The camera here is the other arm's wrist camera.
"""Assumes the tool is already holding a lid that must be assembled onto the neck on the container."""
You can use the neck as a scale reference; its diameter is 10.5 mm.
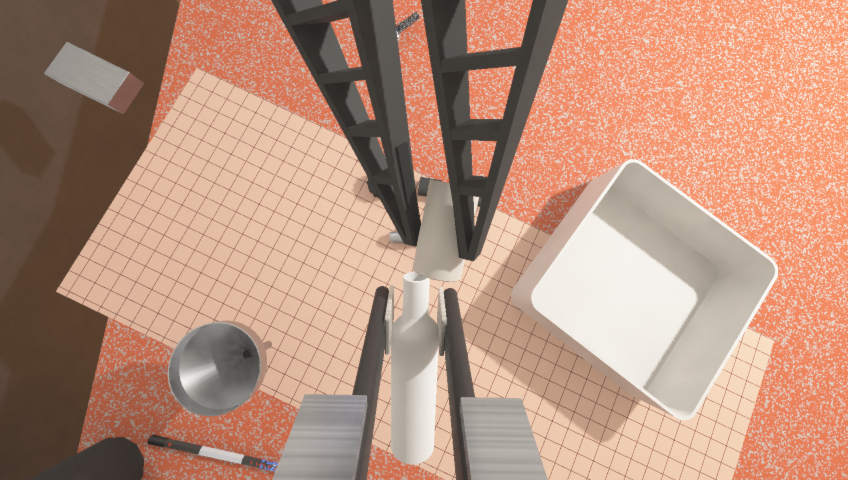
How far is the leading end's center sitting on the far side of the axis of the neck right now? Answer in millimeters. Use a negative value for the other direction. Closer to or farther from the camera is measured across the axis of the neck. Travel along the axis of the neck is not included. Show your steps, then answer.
Leading end at (436, 273), neck at (416, 276)
Gap along the axis ≈ 13.3 mm
Pushed straight on, it lands at (434, 312)
Its miss has a component of 35.1 px to the near side
Scale that way ≈ 1.23 px/mm
Offset = 35.1 / 1.23 = 28.5 mm
Answer: -28.5
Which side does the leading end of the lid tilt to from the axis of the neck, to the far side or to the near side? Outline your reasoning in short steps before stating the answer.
If it were straight, the lid would be seen about 68° from end-on
It's seen about 76° from end-on
Its rear end leans 76 - 68 = 8° to the far side, so its leading end points to the near side
Answer: near side
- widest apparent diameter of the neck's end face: 26 px
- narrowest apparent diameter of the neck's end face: 10 px
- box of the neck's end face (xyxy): [403, 271, 429, 282]
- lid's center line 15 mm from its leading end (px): (446, 225)
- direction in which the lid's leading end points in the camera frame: [-0.20, 0.97, 0.15]
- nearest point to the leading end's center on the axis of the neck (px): (417, 244)
